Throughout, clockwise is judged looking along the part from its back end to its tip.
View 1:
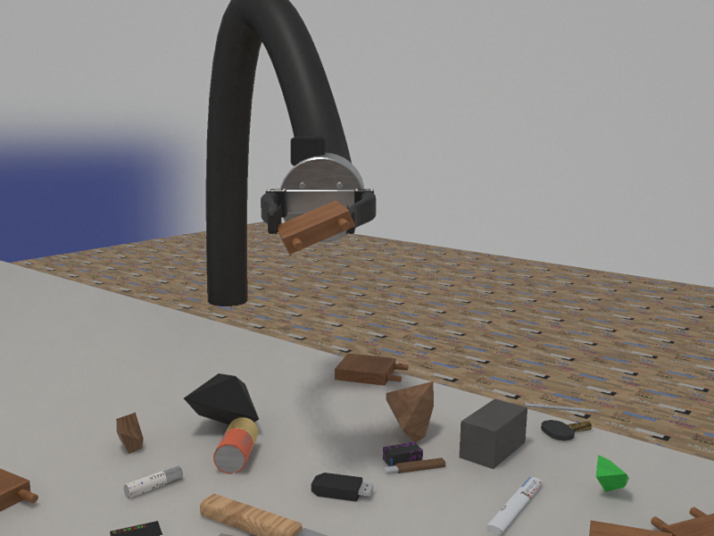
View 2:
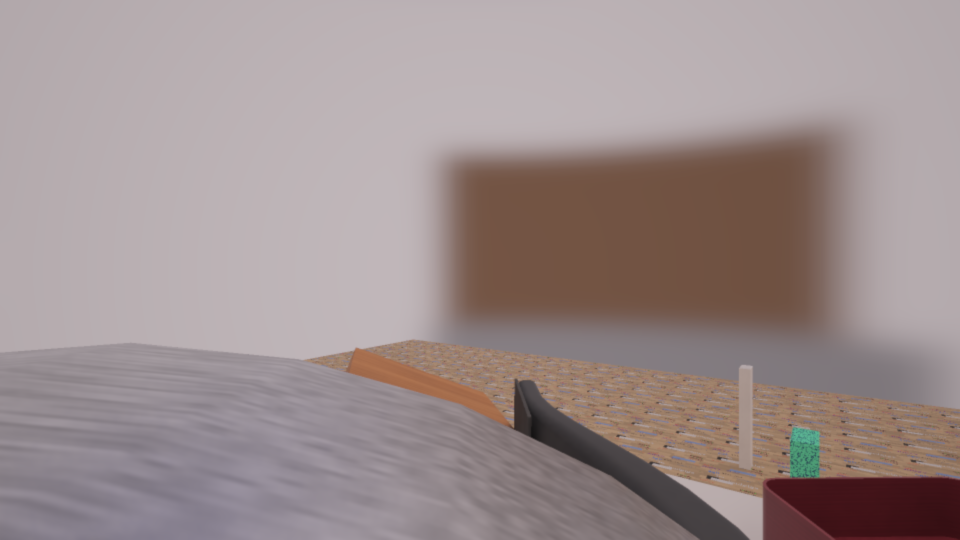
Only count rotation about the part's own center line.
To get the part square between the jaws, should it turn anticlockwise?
Yes
